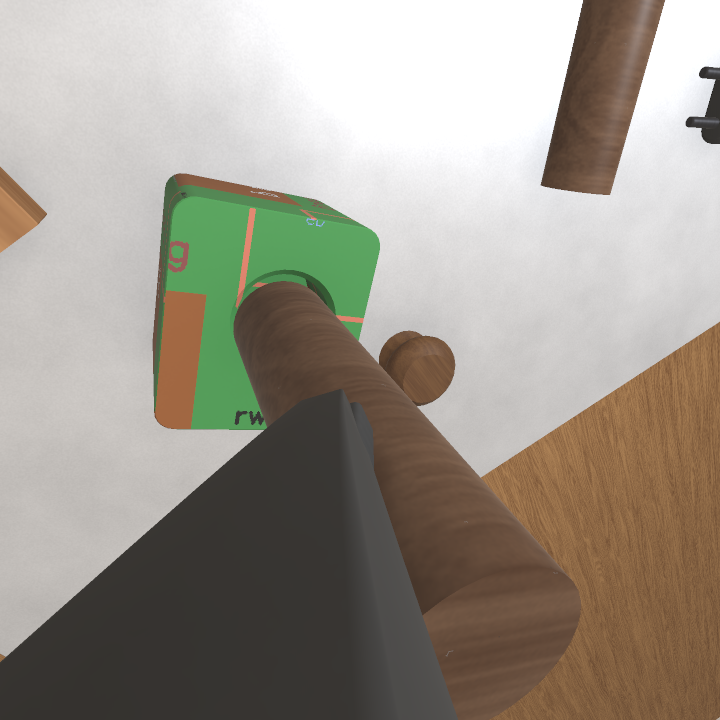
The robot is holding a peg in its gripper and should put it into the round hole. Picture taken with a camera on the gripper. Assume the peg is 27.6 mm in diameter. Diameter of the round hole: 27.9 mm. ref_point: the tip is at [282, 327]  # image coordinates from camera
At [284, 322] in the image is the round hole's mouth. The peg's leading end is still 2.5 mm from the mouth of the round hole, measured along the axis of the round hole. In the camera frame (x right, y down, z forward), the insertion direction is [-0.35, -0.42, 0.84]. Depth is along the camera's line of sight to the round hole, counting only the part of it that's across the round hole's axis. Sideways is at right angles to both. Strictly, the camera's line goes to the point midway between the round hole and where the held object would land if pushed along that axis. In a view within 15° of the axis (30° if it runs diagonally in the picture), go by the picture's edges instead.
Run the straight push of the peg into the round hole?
Not yet. Move the peg 1.4 mm to the right. Then push it straight in.
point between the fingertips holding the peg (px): [375, 499]
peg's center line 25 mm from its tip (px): [303, 363]
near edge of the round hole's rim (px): [260, 283]
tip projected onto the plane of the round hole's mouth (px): [280, 324]
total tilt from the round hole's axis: 0°
